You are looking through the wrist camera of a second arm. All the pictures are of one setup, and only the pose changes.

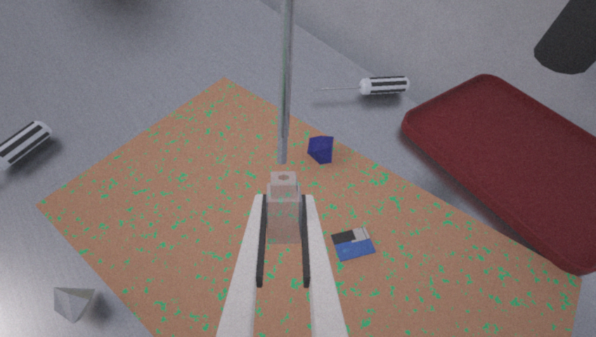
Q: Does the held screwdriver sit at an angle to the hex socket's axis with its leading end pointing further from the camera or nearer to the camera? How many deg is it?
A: 6° further
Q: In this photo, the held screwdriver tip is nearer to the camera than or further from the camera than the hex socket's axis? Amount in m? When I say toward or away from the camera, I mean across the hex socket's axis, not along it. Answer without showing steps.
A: 0.001 m further
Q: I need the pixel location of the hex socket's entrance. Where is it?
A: (283, 177)
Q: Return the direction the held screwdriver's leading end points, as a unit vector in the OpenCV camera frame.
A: [-0.05, 0.84, 0.54]

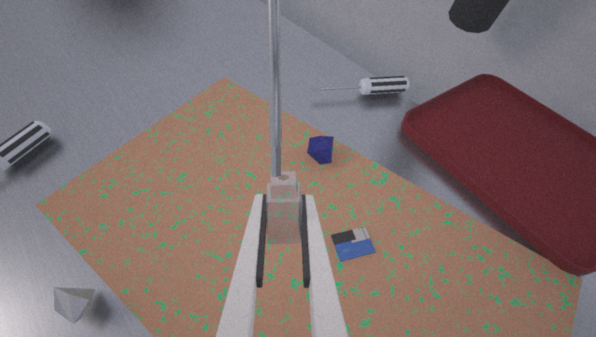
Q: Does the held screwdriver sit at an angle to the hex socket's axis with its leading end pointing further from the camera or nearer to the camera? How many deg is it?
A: 9° nearer
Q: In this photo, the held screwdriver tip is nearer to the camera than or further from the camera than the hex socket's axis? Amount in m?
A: 0.005 m nearer
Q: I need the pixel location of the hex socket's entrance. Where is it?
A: (283, 177)
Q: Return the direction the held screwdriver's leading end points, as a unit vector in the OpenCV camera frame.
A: [0.00, 0.95, 0.31]

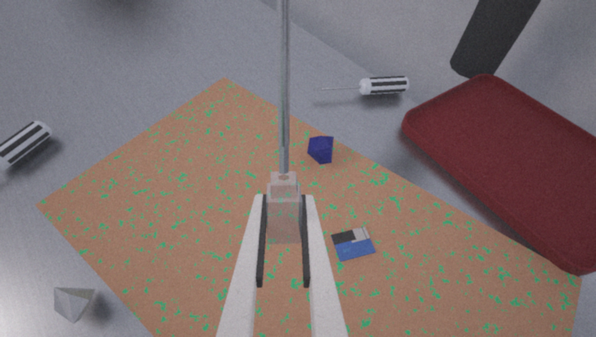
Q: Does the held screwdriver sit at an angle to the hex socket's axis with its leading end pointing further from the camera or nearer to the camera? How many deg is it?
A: 0°
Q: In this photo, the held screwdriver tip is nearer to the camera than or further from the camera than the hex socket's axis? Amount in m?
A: 0.000 m
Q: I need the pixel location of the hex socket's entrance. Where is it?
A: (283, 177)
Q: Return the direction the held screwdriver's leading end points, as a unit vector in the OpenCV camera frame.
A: [-0.01, 0.89, 0.45]
